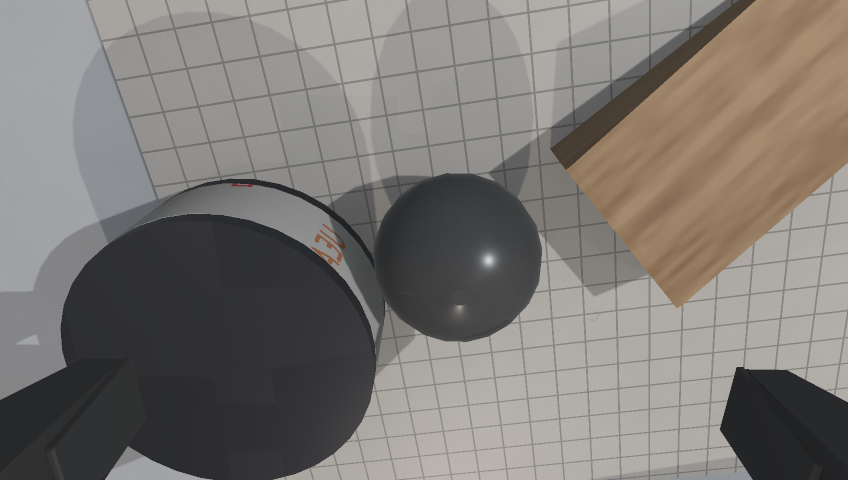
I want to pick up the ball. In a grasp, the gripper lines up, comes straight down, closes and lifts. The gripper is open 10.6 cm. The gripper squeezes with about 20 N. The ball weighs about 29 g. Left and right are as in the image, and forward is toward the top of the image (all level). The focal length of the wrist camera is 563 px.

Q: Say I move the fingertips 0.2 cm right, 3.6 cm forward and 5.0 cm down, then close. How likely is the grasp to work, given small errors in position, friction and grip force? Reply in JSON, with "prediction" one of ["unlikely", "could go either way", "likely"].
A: {"prediction": "unlikely"}

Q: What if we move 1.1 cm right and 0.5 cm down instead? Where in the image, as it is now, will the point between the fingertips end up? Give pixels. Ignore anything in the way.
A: (489, 377)

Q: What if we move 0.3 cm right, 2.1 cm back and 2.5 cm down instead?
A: (443, 398)

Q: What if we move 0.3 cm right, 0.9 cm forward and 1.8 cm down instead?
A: (449, 301)

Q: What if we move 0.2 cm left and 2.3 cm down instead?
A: (422, 325)
